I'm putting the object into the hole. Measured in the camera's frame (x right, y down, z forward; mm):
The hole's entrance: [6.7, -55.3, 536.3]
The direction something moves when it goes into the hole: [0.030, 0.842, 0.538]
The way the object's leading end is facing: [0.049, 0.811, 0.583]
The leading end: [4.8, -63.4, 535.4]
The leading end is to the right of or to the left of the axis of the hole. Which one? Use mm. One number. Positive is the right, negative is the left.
-2
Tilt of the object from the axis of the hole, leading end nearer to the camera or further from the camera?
Further
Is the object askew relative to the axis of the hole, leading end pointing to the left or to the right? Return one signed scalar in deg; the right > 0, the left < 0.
+1.1
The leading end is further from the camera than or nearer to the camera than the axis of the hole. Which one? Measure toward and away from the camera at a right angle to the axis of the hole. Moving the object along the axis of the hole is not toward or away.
Further
